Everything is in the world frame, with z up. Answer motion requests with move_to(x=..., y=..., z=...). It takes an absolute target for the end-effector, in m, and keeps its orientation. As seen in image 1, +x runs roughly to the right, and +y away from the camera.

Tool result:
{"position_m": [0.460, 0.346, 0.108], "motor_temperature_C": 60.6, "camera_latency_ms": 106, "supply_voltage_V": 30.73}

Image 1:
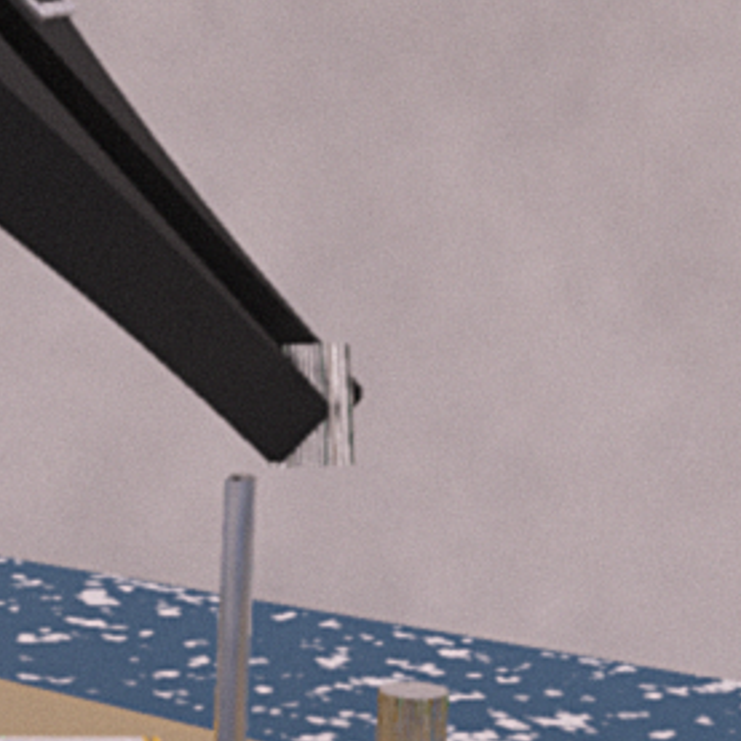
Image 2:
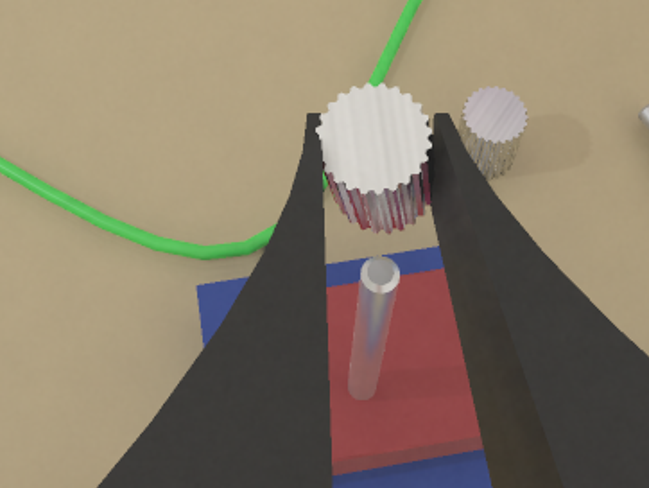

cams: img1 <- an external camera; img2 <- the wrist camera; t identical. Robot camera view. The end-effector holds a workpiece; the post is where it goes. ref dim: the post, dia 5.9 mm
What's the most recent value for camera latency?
106 ms
